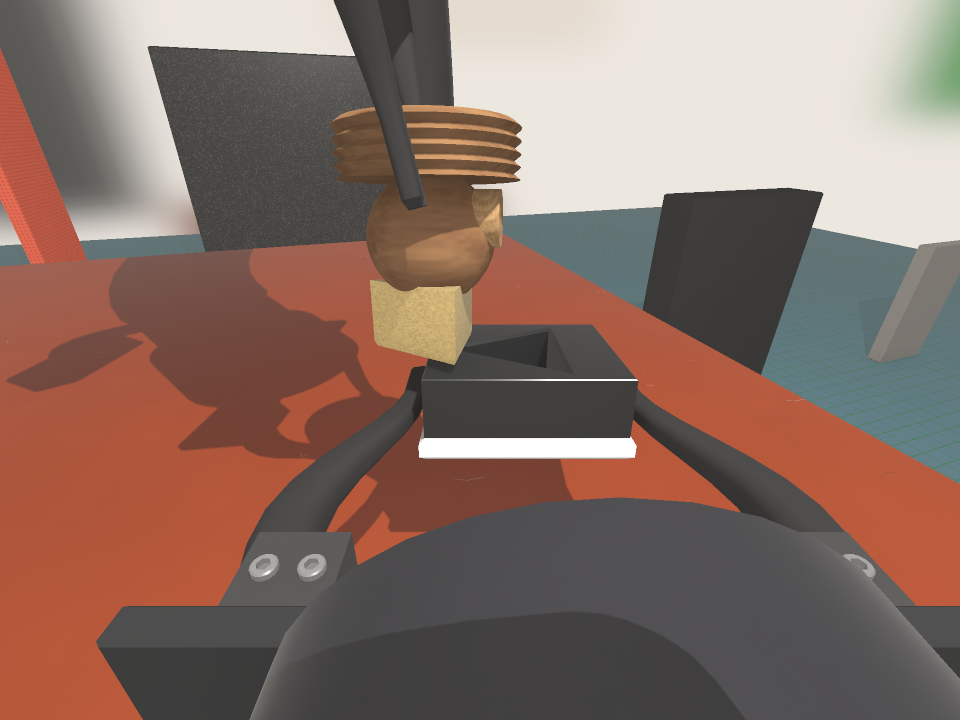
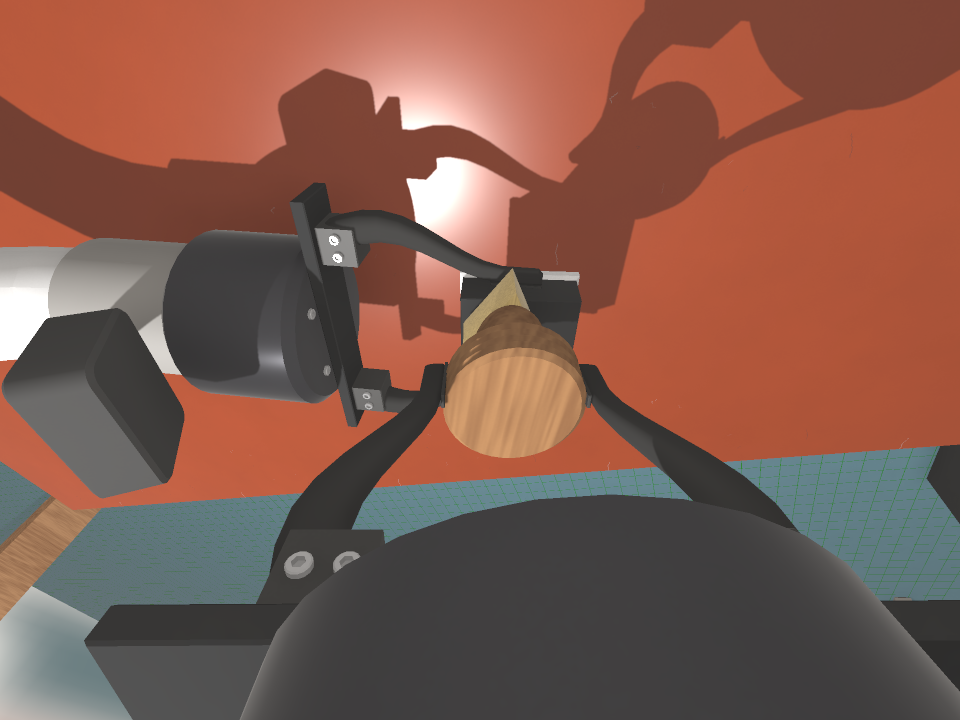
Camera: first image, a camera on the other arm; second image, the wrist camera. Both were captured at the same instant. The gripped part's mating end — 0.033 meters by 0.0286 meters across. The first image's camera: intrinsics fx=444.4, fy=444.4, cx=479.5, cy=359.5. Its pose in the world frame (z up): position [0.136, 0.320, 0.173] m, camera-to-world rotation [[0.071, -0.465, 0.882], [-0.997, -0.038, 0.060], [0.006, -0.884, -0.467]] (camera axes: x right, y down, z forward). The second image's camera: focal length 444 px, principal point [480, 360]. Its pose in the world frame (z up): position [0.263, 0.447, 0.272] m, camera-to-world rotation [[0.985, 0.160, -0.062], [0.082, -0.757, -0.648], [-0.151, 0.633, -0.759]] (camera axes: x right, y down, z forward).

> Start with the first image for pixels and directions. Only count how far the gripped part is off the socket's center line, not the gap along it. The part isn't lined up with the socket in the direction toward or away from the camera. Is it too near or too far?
Too near

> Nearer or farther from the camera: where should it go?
farther

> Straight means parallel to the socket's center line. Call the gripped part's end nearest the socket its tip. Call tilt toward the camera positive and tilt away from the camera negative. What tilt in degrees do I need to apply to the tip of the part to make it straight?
-3°

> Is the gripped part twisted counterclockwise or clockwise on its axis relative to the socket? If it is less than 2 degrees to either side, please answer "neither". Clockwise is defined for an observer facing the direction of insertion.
clockwise

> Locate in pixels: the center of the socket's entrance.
[521, 347]

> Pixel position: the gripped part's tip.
[434, 347]

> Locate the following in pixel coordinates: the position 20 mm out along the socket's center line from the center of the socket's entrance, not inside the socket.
[523, 286]

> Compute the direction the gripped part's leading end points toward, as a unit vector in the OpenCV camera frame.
[0.00, 0.95, 0.32]

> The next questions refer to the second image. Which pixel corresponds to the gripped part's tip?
[504, 306]

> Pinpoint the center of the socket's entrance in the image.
[516, 353]

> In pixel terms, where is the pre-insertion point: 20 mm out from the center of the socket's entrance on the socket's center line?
[517, 382]

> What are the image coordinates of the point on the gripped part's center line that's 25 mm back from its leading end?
[508, 342]

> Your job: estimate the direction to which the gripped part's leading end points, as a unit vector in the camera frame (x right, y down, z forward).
[-0.01, -0.64, 0.77]

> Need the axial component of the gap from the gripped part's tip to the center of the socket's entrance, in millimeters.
2.5

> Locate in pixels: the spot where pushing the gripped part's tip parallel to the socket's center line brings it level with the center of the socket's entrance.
[504, 303]

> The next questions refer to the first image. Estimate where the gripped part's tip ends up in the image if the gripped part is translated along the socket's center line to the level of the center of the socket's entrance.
[434, 354]

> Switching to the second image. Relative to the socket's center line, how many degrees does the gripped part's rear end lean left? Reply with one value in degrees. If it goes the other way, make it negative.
-3

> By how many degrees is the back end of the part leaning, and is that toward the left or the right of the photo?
3°, toward the right.
